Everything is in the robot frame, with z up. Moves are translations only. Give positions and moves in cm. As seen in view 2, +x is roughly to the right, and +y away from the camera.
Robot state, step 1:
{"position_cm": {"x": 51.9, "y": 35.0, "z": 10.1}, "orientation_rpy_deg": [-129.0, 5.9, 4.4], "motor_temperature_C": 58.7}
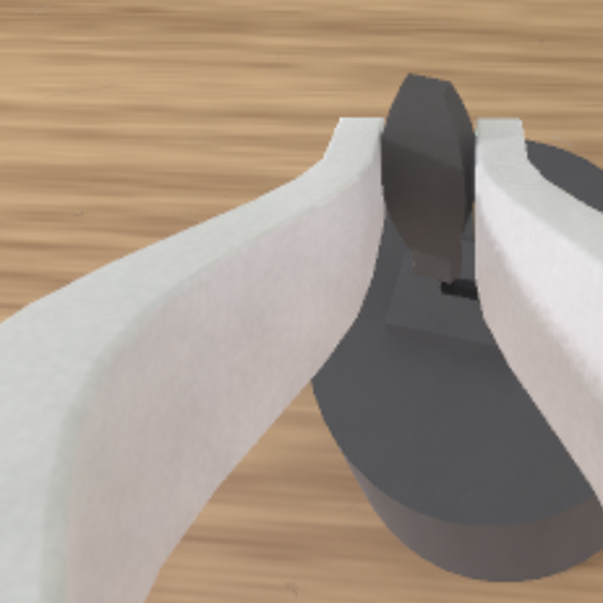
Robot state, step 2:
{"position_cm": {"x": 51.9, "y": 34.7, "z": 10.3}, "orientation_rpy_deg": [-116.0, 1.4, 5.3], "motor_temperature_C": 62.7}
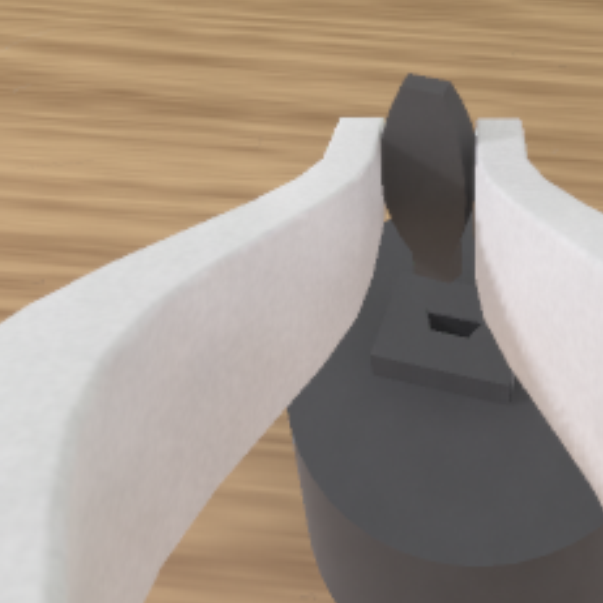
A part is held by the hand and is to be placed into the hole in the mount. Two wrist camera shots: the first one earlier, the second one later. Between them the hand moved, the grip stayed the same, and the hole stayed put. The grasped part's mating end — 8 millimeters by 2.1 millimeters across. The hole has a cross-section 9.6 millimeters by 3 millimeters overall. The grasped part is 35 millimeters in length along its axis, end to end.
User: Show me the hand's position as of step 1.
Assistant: {"x": 51.9, "y": 35.0, "z": 10.1}
